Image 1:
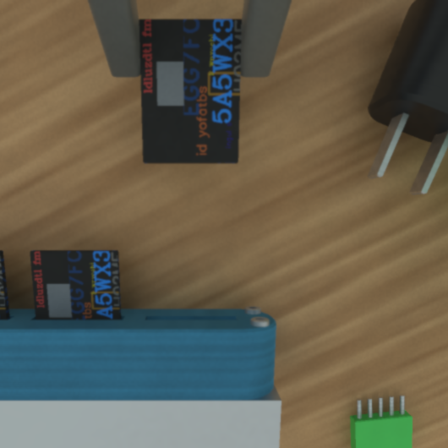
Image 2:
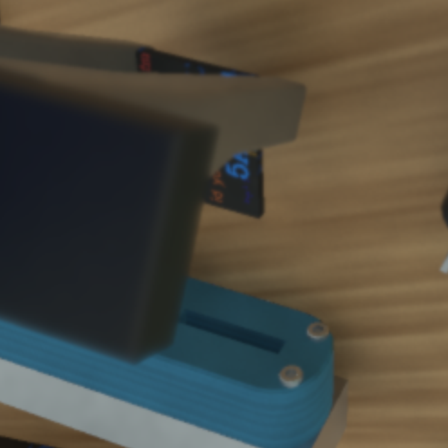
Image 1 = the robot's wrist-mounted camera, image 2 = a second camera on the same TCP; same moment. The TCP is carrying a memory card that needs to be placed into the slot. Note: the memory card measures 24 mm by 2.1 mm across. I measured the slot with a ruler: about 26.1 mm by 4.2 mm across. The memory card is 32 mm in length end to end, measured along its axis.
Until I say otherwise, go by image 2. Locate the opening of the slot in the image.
(230, 331)
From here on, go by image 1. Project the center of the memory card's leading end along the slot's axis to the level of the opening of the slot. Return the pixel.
(190, 322)
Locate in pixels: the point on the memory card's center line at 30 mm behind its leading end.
(190, 30)
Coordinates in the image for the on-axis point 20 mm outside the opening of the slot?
(190, 247)
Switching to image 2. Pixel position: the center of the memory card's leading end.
(207, 201)
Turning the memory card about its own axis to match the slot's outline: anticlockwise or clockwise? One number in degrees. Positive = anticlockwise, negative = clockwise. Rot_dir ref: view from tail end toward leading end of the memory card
0
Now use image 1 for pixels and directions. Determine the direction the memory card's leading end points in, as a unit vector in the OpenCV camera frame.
[0.00, 0.98, 0.22]
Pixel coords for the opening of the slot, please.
(191, 317)
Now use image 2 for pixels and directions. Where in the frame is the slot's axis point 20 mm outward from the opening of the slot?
(226, 266)
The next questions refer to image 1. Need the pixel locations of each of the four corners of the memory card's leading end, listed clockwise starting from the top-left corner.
(142, 162), (238, 162), (237, 163), (143, 163)
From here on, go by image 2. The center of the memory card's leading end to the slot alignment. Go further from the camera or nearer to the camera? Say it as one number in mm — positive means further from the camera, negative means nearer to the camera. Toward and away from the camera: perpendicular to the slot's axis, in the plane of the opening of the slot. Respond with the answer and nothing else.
4.2
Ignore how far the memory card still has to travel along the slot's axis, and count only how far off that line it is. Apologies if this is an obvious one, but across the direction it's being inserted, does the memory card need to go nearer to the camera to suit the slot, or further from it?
further
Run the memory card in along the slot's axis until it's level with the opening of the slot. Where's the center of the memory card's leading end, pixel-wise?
(219, 346)
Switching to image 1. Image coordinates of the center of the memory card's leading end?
(190, 162)
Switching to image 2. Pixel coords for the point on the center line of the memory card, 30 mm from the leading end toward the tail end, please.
(197, 72)
